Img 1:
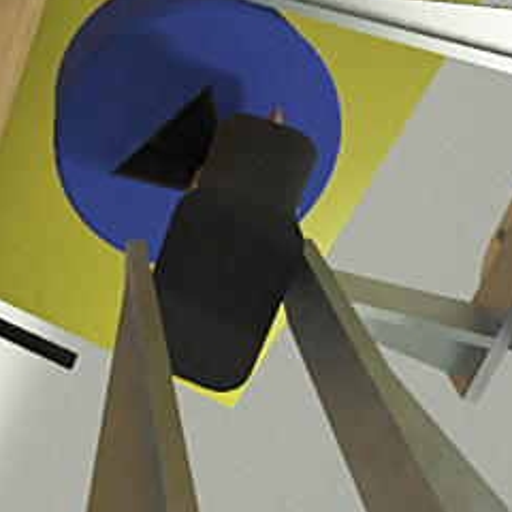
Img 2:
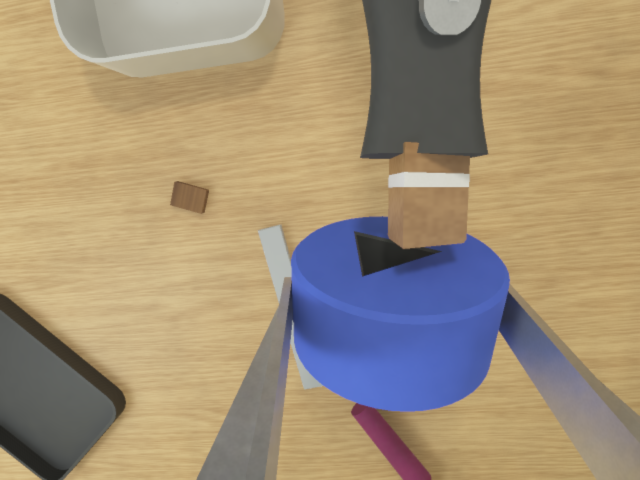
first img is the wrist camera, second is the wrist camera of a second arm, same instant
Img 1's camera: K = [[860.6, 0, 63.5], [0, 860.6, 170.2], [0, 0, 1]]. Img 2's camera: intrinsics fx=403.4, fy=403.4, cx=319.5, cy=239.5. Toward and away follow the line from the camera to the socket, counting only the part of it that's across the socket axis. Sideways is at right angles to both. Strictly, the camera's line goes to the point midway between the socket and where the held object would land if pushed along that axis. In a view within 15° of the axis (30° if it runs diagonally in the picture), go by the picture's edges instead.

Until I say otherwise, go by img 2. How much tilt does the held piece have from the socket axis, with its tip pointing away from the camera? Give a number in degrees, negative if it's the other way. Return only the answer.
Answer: -18
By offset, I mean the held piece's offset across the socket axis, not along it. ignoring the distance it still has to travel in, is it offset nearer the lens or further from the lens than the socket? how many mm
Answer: nearer the lens, 14.2 mm
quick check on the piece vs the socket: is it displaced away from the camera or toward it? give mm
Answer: toward the camera, 14.2 mm
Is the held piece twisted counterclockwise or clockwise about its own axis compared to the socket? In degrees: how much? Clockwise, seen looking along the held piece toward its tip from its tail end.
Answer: 0 deg
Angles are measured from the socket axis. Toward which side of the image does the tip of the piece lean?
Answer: Right
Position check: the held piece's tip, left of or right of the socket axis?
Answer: Right
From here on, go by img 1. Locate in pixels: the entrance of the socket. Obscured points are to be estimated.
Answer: x=184, y=155
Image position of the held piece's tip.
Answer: x=258, y=160
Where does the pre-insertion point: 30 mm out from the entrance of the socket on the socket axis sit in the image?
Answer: x=201, y=202
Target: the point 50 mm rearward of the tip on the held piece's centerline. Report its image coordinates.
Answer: x=234, y=231
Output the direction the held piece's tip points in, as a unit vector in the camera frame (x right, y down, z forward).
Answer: [0.31, -0.31, 0.90]
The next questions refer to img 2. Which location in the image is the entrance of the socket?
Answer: x=385, y=251
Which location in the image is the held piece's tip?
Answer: x=418, y=243
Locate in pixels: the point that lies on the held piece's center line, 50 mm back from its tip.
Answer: x=422, y=88
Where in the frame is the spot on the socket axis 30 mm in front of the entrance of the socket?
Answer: x=391, y=175
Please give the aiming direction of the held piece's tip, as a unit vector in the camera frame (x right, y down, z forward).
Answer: [0.00, 0.99, 0.12]
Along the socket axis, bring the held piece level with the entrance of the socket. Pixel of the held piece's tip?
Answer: x=414, y=272
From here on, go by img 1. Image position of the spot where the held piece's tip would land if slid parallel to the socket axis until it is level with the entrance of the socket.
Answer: x=249, y=143
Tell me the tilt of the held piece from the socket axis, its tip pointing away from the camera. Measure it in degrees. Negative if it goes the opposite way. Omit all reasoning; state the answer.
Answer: 12
